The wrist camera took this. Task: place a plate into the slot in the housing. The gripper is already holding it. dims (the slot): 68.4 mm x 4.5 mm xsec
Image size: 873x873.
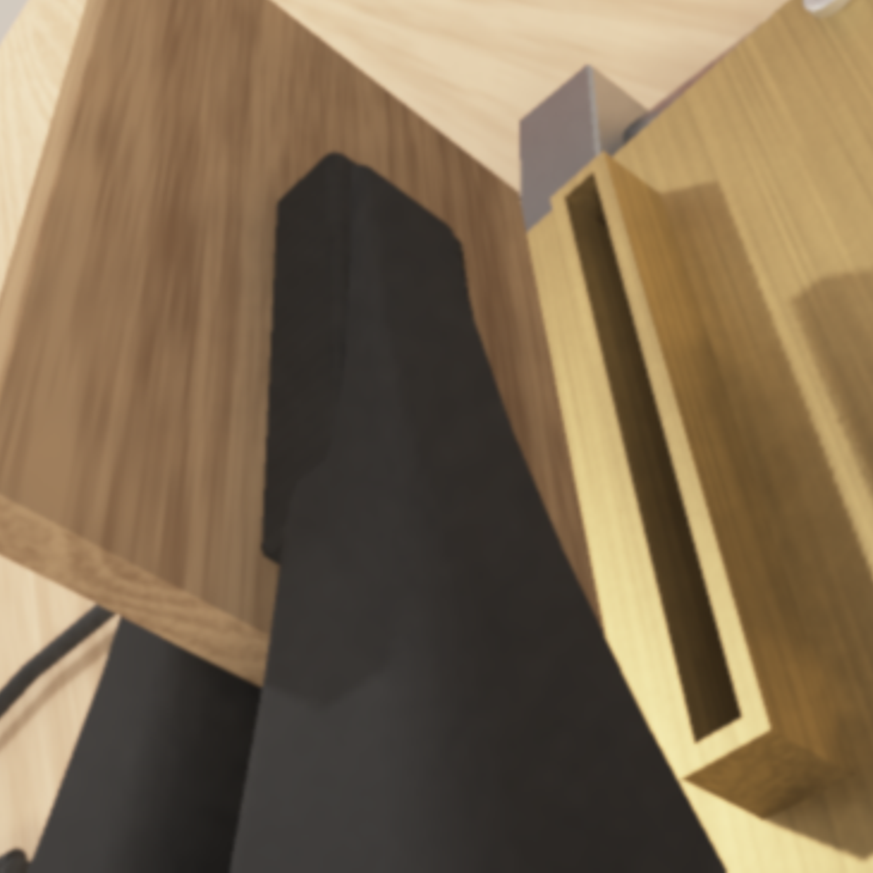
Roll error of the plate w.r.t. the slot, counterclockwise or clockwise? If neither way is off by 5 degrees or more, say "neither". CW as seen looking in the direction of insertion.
neither
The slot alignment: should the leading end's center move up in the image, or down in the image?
up
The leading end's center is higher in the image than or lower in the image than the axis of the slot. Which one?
lower
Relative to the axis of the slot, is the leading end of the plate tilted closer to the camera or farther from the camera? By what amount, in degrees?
1 degree farther
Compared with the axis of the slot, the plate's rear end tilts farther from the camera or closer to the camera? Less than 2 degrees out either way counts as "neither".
neither
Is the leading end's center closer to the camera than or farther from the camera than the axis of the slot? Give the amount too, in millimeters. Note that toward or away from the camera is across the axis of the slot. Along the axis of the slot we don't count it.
10.3 mm closer
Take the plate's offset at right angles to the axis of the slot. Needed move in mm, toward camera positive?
-10.3 mm
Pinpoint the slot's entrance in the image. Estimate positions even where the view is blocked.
(633, 398)
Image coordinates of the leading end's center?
(550, 447)
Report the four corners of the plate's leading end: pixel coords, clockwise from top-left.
(493, 215), (520, 193), (647, 833), (600, 856)
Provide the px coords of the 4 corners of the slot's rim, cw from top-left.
(564, 197), (593, 171), (743, 717), (694, 744)
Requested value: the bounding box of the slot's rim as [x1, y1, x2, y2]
[564, 171, 743, 744]
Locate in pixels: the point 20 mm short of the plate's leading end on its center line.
(368, 324)
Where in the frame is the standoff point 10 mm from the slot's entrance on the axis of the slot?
(555, 347)
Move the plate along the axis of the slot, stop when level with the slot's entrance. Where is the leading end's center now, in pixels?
(651, 509)
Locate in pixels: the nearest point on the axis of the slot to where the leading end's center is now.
(540, 337)
